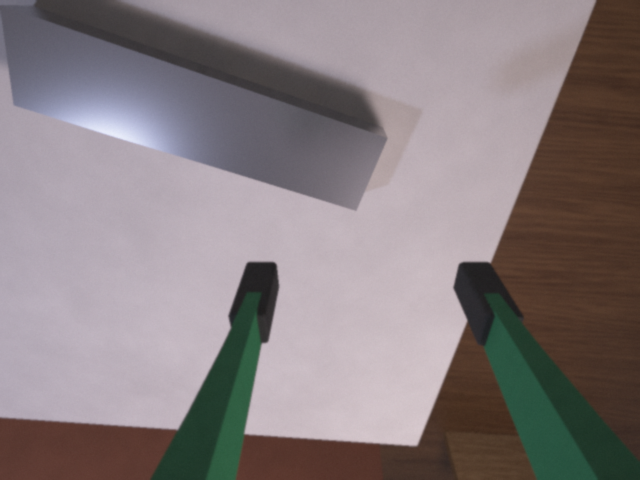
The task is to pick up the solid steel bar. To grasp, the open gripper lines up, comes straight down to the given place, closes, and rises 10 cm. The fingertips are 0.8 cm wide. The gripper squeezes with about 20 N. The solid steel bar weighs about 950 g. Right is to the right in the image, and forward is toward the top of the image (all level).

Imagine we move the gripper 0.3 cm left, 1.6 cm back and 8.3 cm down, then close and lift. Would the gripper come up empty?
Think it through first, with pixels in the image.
Open fingertips: (294, 202) and (397, 202)
Their height above the table: 1.0 cm
Way in: clear.
The fingers overlap it by 0.8 cm from their tips.
They meet a corner or a slope.
That's too steep for friction to hold.
Answer: Yes.

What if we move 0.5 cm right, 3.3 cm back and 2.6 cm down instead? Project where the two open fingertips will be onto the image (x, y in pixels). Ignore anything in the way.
(302, 298) and (433, 299)

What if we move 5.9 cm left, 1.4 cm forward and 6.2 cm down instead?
(163, 161) and (286, 160)

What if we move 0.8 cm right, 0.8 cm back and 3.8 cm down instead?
(309, 233) and (443, 232)

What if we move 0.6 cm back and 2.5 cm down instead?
(288, 246) and (432, 246)
